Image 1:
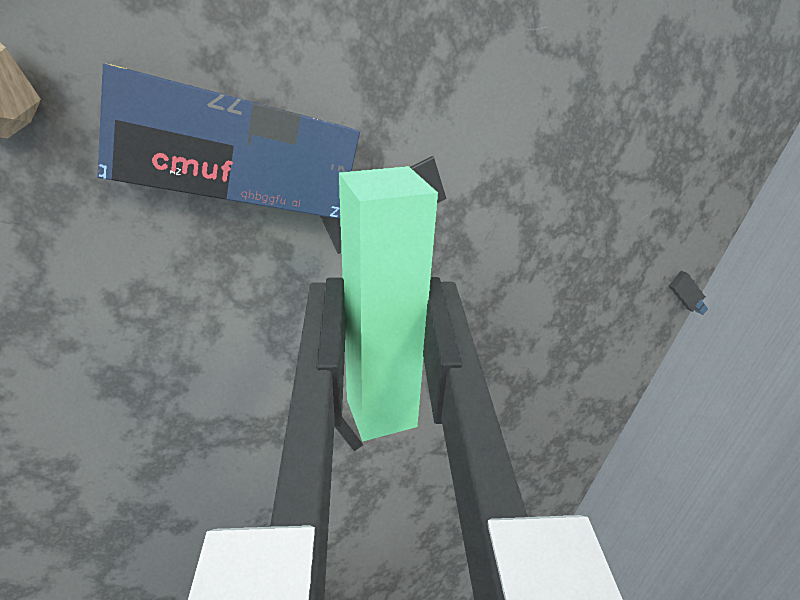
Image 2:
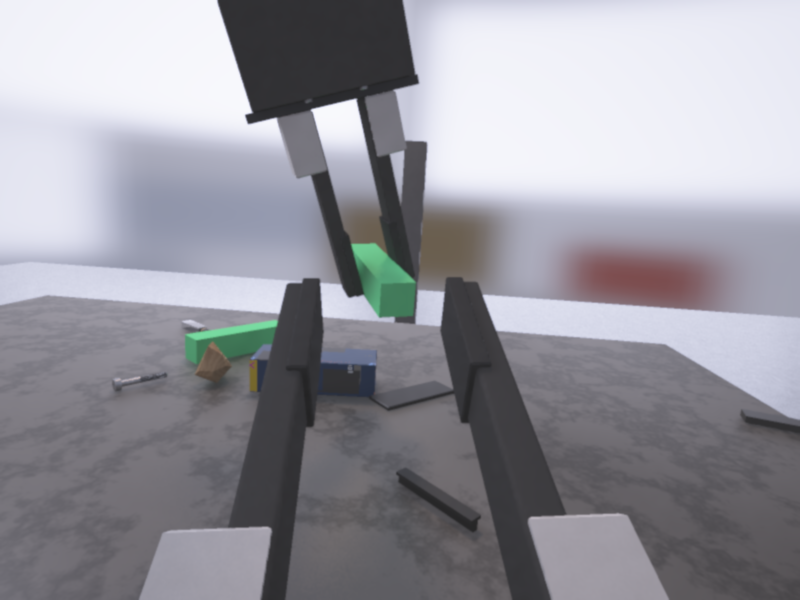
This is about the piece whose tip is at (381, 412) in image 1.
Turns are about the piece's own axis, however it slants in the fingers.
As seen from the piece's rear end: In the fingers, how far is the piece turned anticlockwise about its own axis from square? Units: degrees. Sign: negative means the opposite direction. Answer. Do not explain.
+16
